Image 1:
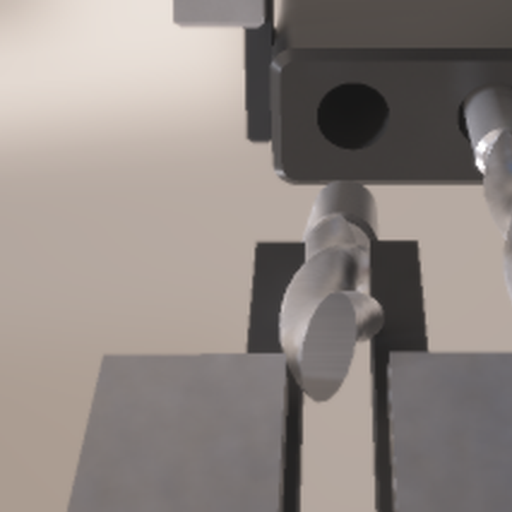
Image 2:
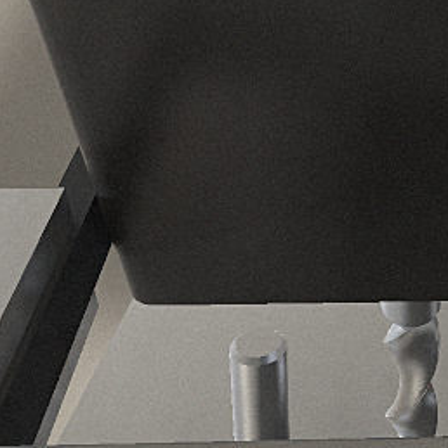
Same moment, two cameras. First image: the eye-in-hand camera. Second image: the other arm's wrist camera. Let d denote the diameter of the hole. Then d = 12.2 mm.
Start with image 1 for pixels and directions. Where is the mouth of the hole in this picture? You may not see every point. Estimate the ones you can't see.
(353, 116)
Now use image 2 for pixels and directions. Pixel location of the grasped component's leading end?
(258, 342)
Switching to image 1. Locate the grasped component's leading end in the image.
(345, 210)
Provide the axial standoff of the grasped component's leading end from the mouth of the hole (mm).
29.1 mm
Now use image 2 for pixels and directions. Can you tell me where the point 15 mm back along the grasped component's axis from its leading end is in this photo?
(261, 415)
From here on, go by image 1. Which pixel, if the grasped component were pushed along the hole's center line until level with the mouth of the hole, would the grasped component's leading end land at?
(343, 128)
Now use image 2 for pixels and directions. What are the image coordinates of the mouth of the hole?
(243, 240)
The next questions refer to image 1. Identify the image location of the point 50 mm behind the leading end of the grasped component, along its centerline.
(337, 276)
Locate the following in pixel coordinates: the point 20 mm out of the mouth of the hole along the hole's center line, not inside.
(355, 169)
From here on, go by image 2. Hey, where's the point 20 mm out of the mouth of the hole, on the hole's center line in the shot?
(259, 321)
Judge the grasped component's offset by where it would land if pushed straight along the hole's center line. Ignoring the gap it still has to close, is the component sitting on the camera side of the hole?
No
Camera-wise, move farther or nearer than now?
Nearer
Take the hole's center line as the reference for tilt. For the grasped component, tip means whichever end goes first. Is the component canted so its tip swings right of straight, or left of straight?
Right
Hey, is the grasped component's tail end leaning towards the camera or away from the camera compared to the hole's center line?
Towards
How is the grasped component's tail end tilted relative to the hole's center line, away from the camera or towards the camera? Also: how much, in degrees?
Towards, 18.8 degrees
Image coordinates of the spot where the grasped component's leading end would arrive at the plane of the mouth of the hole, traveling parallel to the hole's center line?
(235, 228)
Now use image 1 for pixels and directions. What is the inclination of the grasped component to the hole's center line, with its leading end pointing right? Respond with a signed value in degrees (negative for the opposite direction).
0.9
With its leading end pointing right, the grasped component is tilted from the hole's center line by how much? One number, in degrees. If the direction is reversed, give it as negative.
0.9
